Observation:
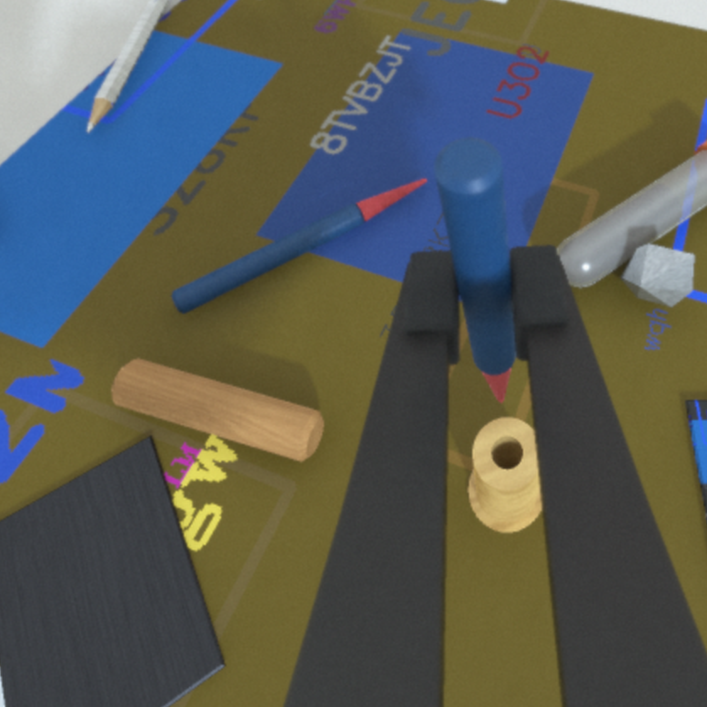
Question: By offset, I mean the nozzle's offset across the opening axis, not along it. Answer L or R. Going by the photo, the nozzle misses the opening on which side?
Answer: L
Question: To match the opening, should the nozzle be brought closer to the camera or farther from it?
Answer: Closer
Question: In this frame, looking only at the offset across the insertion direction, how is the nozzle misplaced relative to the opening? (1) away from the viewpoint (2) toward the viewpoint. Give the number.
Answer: 1
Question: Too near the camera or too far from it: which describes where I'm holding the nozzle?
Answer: Too far from it.
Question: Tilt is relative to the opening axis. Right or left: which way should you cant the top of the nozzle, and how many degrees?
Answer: Right, 2 degrees
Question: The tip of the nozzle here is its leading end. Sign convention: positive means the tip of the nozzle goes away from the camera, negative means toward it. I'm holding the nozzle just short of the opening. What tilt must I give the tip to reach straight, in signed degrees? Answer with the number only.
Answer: -5
